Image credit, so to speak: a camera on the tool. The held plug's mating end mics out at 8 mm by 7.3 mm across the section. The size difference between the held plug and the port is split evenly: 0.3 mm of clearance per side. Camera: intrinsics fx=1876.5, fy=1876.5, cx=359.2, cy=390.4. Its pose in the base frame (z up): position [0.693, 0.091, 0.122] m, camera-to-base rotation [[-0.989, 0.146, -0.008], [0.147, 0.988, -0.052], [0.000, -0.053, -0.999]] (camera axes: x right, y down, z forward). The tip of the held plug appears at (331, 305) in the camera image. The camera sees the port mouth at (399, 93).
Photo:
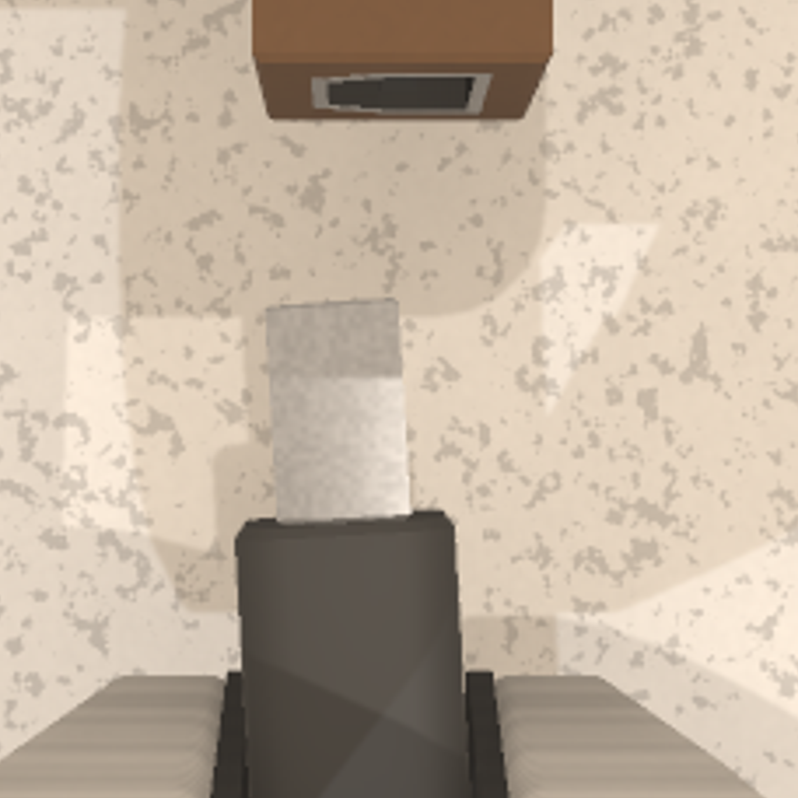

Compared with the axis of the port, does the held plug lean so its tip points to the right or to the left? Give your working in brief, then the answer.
Tip at (331, 305)
20 mm back along its center line: (352, 660)
If it were straight, that would be at (331, 662)
The difference has a component of 20.8 px to the right
At about 17.88 px/mm, that's 20.8 / 17.88 = 1.2 mm
Its rear end leans asin(1.2 / 20) = 3° that way, so its tip points to the left
Answer: Left
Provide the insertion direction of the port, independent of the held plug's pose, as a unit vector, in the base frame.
[-0.15, -0.99, 0.00]
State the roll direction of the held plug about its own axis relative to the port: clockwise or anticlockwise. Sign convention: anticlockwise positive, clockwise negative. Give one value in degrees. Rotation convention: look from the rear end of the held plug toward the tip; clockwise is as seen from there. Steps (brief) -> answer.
Across its tip, its midline runs from (267, 308) to (396, 301)
Matched to the port, that would run from (267, 308) to (396, 301)
So it's rolled about 0°
Answer: 0
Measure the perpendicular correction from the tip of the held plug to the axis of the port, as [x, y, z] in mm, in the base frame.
[-3.7, 0.6, 2.2]
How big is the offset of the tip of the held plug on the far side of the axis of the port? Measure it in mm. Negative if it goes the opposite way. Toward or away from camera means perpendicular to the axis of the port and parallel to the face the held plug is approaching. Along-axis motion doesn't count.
2.2
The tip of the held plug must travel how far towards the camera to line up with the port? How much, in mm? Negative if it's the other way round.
2.2
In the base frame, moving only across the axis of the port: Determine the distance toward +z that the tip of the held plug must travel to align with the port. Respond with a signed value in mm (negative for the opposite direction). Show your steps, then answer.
Move to the right ≈ 3.8 mm, along [-0.99, 0.15, 0.00]
Move further from the camera ≈ -2.2 mm, along [0.00, 0.00, -1.00]
z: 3.8 × 0.0 + -2.2 × -1.0 = 2.2 mm
Answer: 2.2
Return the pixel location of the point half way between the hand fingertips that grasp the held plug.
(359, 716)
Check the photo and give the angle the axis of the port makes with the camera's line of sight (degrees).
78 degrees
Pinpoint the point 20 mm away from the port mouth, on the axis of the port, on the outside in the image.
(399, 455)
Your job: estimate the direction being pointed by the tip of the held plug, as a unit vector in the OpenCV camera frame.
[-0.06, -1.00, 0.00]
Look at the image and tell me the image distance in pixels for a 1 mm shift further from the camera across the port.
3.8
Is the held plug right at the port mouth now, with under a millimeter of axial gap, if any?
No
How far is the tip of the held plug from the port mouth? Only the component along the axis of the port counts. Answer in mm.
11.5 mm
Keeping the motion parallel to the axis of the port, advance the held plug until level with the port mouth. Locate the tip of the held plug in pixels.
(332, 102)
